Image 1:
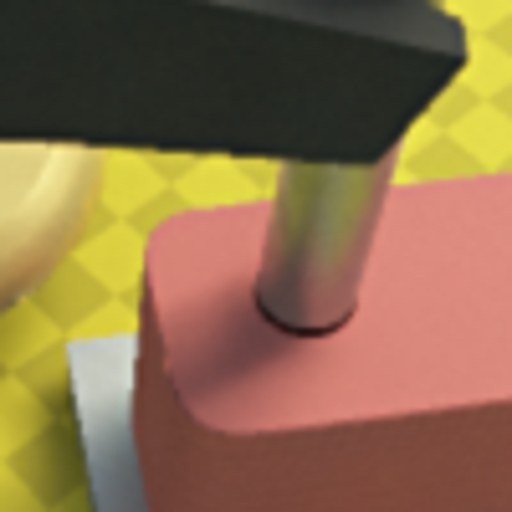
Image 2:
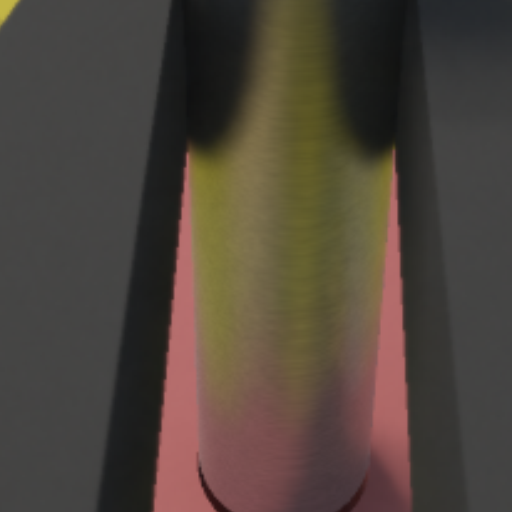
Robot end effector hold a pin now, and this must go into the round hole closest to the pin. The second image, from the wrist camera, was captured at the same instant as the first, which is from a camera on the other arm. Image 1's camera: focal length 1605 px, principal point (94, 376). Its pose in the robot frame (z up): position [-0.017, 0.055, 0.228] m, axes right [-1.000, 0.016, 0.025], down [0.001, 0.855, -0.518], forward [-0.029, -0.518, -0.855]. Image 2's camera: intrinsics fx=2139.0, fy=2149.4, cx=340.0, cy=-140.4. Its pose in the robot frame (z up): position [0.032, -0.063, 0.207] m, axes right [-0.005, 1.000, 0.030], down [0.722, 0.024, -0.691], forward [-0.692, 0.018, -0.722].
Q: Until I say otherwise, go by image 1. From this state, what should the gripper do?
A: It's lined up and straight, so slide it straight in.
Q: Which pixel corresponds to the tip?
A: (306, 285)
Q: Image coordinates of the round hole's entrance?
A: (305, 294)
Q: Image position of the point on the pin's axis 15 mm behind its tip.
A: (324, 216)
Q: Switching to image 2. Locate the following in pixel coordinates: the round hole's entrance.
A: (284, 459)
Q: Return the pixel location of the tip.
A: (284, 447)
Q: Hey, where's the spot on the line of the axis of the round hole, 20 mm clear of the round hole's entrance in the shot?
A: (287, 322)
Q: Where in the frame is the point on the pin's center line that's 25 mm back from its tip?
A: (288, 267)
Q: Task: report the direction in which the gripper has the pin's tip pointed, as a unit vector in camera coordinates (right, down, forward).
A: [-0.03, 0.69, 0.72]
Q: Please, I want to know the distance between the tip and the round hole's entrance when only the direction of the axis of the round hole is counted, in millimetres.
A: 2.1
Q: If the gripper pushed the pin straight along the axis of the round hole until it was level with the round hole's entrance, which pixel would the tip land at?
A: (284, 460)
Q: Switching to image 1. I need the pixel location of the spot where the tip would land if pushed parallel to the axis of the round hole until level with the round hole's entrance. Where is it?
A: (304, 294)
